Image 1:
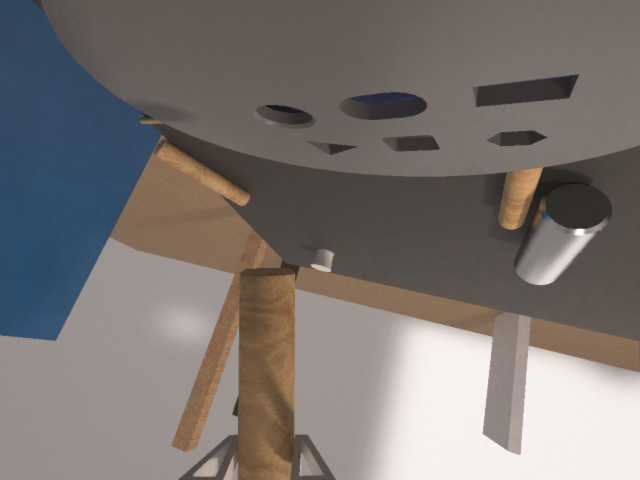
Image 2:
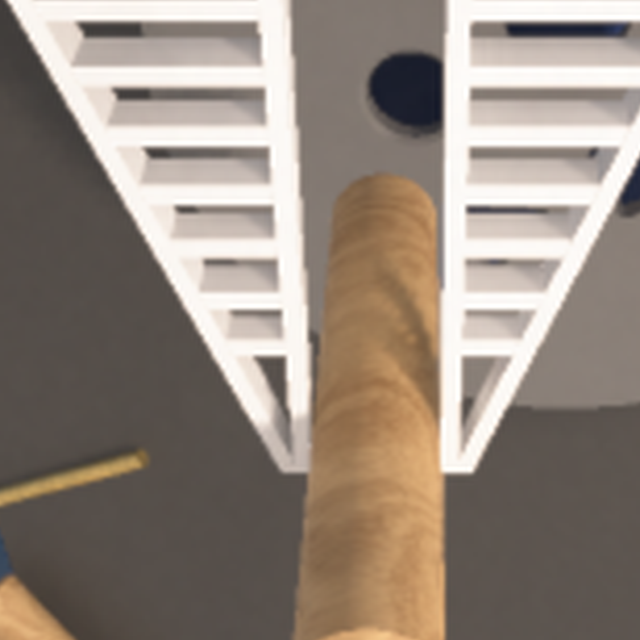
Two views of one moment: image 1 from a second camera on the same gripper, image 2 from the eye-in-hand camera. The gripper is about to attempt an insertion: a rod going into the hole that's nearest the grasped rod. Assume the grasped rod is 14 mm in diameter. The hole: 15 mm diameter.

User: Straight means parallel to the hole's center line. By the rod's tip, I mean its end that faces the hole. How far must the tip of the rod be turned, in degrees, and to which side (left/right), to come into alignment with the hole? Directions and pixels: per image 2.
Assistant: 5 degrees, right
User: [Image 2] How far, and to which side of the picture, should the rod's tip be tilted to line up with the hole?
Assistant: 5° to the right
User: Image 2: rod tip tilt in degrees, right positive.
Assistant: -5
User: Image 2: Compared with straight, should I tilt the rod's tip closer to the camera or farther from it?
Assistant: Closer to the camera.
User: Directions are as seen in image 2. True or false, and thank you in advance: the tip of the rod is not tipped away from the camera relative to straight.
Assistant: False
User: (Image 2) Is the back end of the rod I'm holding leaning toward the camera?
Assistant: Yes.
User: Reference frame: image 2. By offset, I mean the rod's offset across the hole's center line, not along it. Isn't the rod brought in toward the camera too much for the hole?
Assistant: Yes
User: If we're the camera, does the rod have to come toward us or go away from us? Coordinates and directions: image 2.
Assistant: away from us
